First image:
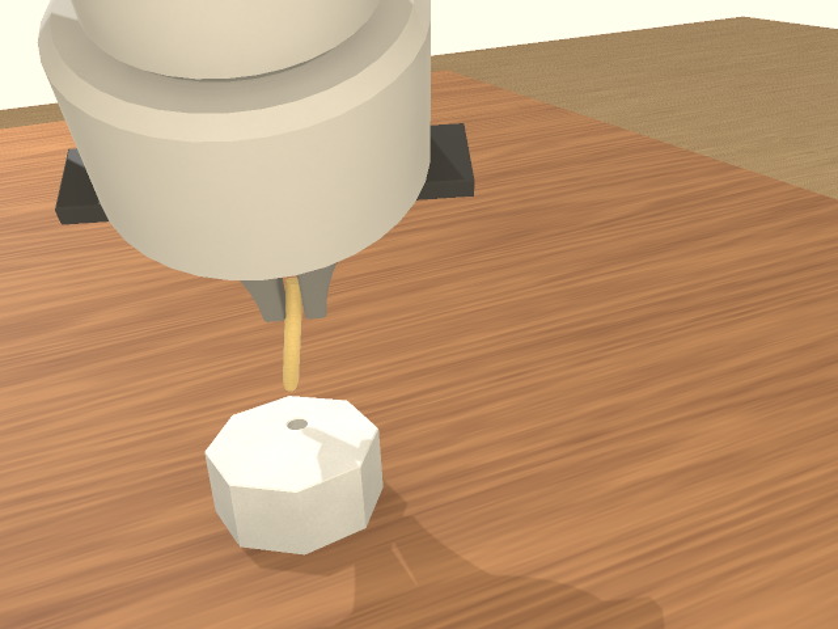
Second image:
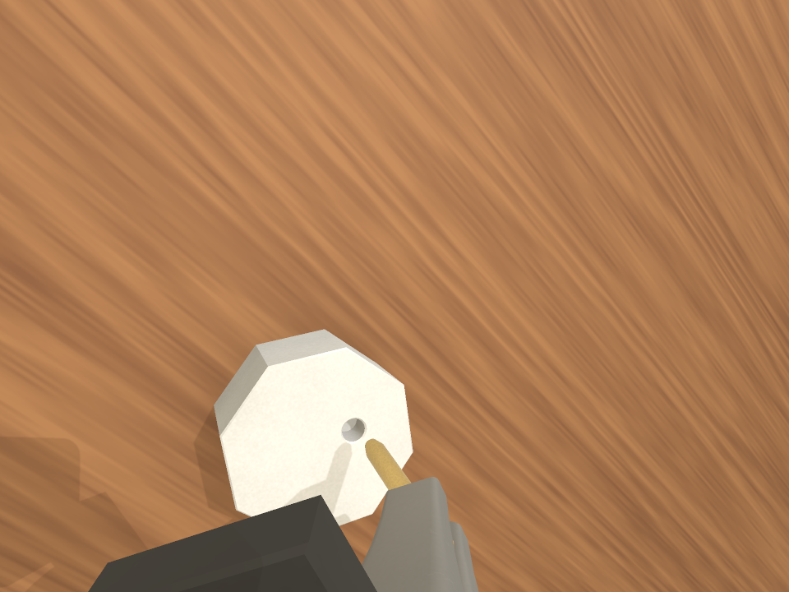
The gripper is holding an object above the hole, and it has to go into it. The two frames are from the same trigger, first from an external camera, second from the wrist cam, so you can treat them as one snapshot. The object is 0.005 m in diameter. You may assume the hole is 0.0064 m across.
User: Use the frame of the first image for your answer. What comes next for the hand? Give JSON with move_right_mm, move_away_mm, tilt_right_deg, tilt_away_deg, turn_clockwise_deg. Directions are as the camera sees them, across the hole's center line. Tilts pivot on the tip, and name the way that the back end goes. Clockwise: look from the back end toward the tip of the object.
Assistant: {"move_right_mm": 0.8, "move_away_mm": -1.2, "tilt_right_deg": -8, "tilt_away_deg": 3, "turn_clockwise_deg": 0}
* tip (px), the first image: [290, 388]
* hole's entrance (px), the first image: [297, 423]
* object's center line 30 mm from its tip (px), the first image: [293, 302]
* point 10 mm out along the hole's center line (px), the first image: [294, 396]
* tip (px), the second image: [371, 444]
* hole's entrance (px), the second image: [353, 430]
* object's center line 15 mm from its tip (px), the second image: [395, 480]
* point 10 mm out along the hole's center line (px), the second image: [365, 446]
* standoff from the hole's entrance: 12.4 mm
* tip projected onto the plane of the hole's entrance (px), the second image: [355, 426]
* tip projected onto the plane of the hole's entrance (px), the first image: [294, 421]
